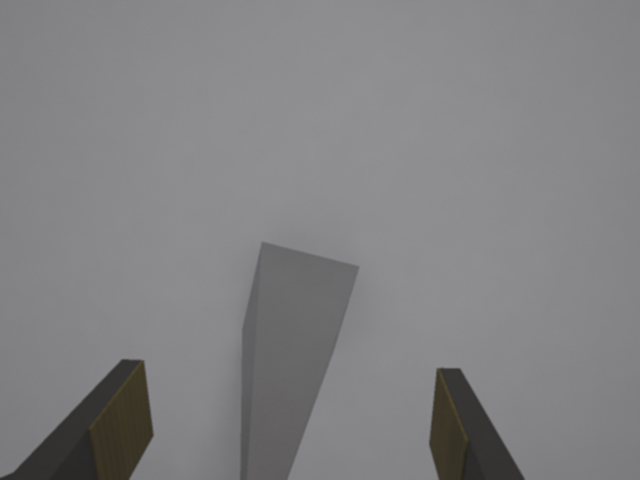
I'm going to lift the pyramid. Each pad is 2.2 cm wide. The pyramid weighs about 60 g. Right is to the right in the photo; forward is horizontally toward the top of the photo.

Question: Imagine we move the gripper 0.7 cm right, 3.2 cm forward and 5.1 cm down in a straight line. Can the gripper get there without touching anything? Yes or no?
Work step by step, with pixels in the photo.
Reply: Path of the gripper's tip: [289, 402] to [322, 224]
Height above the table: 7.6 cm to 2.4 cm
Nothing is in the way.
Answer: Yes
